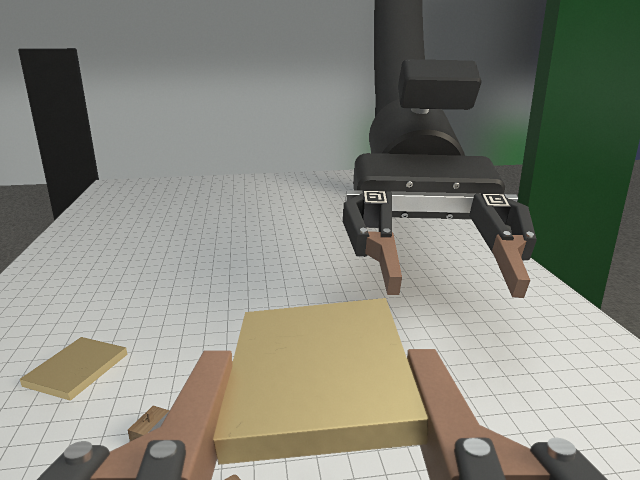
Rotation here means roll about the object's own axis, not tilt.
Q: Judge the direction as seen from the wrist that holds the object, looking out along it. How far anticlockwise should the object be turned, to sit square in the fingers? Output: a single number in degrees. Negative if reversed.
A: -5
